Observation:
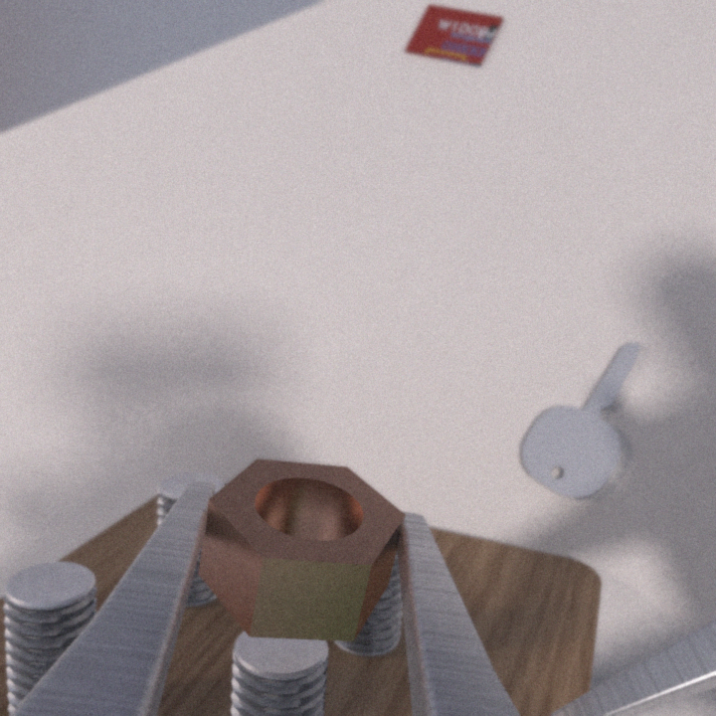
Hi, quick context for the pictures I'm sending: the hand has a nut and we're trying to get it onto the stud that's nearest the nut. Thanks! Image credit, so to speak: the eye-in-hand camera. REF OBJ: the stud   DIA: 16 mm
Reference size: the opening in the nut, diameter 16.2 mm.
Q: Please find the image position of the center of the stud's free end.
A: (281, 645)

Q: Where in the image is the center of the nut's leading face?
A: (295, 581)

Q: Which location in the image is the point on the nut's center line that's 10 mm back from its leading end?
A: (305, 527)

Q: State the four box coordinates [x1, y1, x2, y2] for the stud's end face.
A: [236, 620, 325, 673]

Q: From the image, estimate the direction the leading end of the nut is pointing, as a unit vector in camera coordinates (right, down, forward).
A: [-0.19, 0.91, 0.37]

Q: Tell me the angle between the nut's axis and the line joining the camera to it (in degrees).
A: 52

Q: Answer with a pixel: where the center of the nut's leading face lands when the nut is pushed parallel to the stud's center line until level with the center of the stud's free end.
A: (290, 661)

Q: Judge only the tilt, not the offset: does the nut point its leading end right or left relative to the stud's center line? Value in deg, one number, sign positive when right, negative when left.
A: -6

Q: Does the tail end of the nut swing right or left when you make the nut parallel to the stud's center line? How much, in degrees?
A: 6 degrees left

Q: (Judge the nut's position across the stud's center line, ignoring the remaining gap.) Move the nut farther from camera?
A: Yes

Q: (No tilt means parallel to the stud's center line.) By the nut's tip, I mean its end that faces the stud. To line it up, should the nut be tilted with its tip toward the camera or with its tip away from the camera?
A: Tilt it 8° with its tip toward the camera.

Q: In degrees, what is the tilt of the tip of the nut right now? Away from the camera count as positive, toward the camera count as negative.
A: +8°
